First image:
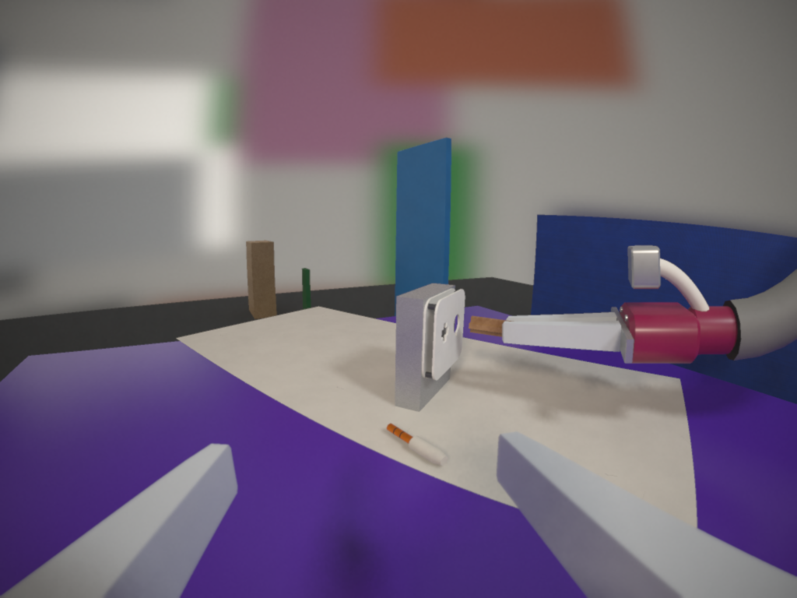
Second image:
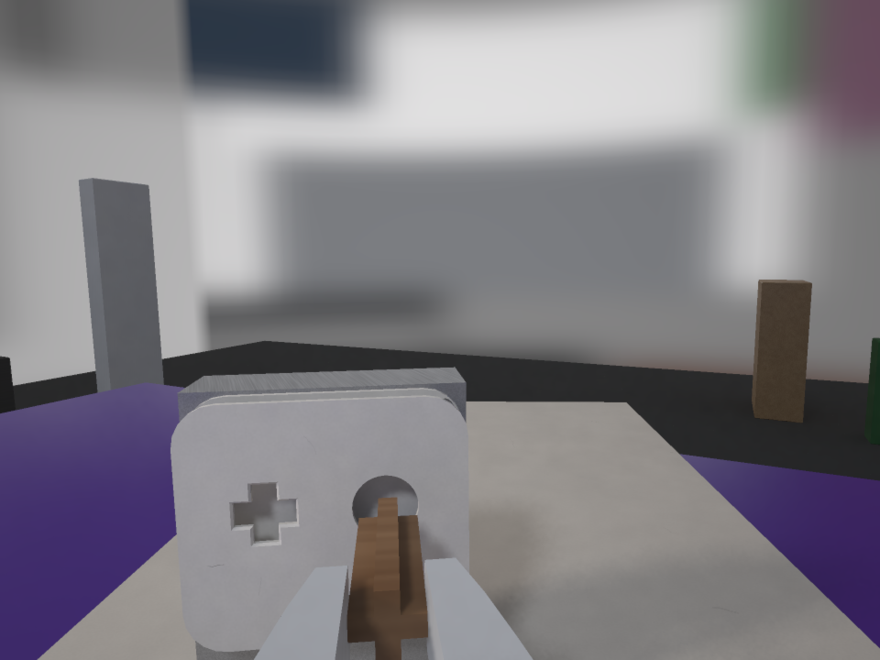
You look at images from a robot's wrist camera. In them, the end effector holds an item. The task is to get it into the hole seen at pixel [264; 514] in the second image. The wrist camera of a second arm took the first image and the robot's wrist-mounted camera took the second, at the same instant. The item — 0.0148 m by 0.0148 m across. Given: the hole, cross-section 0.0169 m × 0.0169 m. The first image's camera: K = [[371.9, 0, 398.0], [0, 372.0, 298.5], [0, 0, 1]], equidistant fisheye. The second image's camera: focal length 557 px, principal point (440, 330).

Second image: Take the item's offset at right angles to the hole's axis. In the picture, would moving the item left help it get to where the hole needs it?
Yes
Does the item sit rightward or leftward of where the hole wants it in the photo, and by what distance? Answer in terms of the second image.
Rightward, 32.4 mm
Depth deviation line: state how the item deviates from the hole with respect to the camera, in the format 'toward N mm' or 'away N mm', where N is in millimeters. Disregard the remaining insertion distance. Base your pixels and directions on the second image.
toward 9.2 mm
